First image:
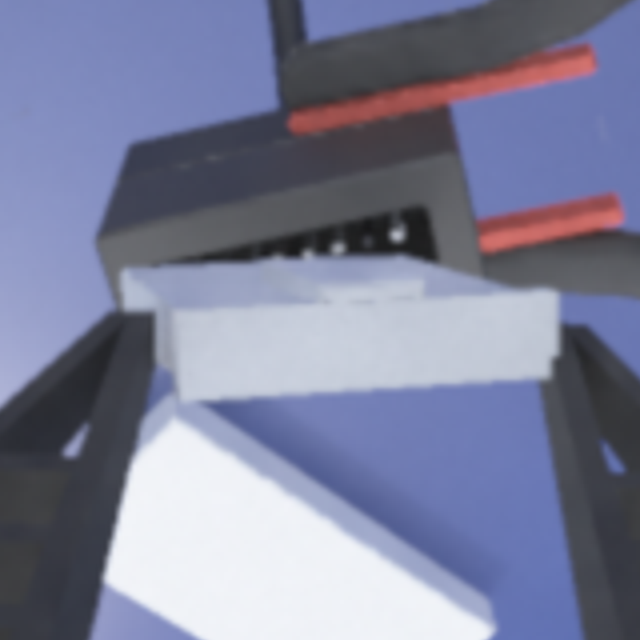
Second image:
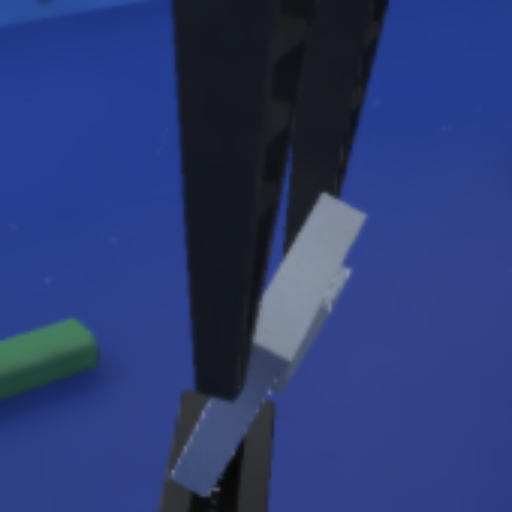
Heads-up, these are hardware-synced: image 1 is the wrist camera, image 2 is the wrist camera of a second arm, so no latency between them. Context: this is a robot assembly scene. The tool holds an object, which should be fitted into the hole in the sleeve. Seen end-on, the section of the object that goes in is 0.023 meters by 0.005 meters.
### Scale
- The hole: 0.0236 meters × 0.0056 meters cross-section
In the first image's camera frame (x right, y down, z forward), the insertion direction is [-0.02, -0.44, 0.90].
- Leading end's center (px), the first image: [268, 293]
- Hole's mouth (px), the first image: [293, 265]
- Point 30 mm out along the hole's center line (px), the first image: [283, 444]
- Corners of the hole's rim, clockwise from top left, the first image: [144, 266], [427, 202], [441, 265], [164, 326]
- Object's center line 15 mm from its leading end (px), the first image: [316, 316]
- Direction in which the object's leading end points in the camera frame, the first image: [-0.28, -0.14, 0.95]
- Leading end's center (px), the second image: [226, 421]
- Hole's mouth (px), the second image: [220, 461]
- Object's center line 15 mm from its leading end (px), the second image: [265, 350]
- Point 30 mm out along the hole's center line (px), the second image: [250, 244]
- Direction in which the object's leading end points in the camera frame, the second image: [-0.30, 0.73, 0.62]
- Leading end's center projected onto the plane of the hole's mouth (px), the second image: [221, 451]
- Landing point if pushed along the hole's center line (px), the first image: [270, 270]
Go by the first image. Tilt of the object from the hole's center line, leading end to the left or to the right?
Left
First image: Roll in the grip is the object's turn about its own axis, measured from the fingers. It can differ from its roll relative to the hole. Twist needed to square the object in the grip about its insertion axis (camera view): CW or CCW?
CW
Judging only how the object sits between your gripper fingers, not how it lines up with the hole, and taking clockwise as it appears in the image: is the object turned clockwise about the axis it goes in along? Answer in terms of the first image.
No
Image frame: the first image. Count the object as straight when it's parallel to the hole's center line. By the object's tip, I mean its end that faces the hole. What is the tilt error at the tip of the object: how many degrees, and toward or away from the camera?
18° away from the camera
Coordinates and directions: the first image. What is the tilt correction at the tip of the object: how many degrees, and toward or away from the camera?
18° toward the camera
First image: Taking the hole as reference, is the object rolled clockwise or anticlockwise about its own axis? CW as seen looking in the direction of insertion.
Clockwise
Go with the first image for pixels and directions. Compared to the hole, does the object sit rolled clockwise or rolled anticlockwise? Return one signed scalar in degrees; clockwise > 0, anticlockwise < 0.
+15
